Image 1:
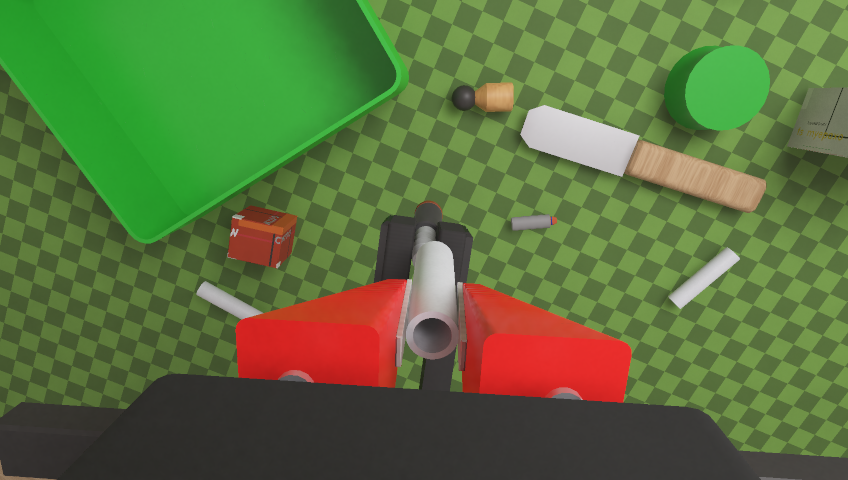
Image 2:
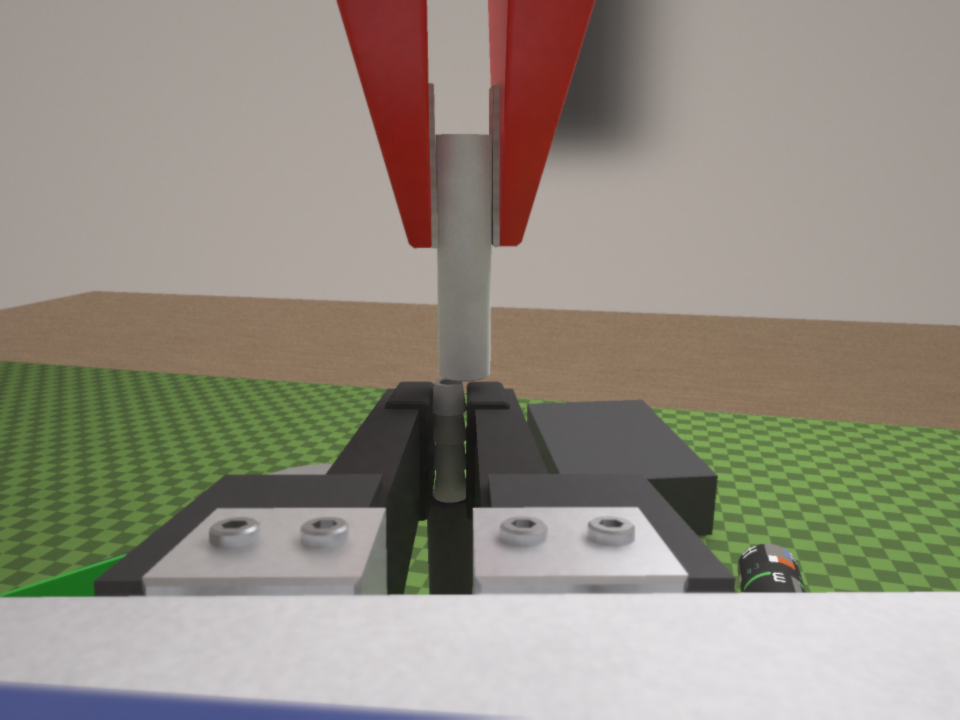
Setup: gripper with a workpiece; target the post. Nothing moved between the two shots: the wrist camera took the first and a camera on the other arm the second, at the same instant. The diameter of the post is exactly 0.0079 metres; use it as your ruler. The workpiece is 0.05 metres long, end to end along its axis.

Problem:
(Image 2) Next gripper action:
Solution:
Shift the workpiece 3.6 mm left and 1.8 mm toward the camera. Then slide it straight on.
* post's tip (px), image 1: (422, 261)
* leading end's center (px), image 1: (434, 258)
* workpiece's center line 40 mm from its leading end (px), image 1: (432, 315)
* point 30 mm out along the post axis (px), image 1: (417, 300)
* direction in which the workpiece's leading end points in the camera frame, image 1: [0.03, -0.29, 0.96]
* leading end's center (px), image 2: (464, 374)
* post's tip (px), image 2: (448, 382)
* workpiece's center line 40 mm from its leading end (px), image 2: (464, 185)
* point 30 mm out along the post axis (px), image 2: (445, 242)
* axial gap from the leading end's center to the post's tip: 1.2 mm
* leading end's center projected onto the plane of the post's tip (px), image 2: (464, 379)
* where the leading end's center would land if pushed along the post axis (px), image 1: (434, 257)

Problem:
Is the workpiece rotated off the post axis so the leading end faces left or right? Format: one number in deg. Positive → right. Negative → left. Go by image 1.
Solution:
-1

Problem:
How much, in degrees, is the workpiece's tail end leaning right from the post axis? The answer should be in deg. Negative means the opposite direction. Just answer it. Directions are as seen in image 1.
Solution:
+1
